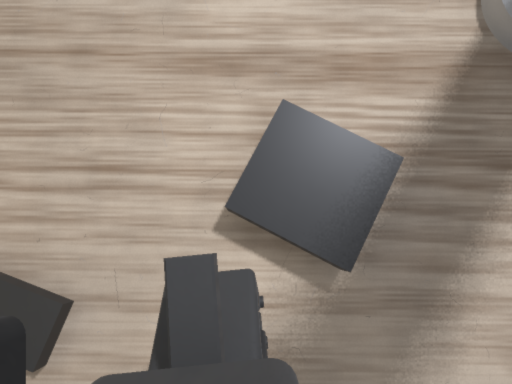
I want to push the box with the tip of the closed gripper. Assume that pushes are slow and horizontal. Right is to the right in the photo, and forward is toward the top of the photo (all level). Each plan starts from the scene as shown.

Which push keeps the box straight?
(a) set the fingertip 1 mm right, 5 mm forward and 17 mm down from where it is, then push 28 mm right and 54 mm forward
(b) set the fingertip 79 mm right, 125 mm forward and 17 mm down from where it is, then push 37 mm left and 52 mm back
(a)
